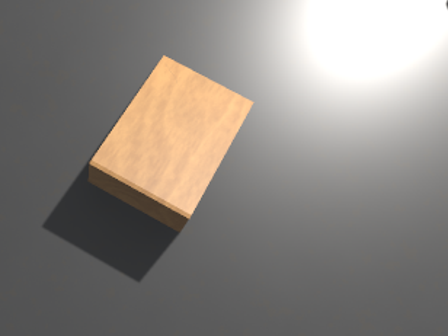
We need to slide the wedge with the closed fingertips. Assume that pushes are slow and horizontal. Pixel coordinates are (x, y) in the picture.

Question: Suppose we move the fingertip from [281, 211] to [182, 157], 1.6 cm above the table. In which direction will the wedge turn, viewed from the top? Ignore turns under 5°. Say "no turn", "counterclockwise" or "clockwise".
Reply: no turn

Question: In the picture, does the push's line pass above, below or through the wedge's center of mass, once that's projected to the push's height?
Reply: Through it

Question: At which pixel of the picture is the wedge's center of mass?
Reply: [163, 153]

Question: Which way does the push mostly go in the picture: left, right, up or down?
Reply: left
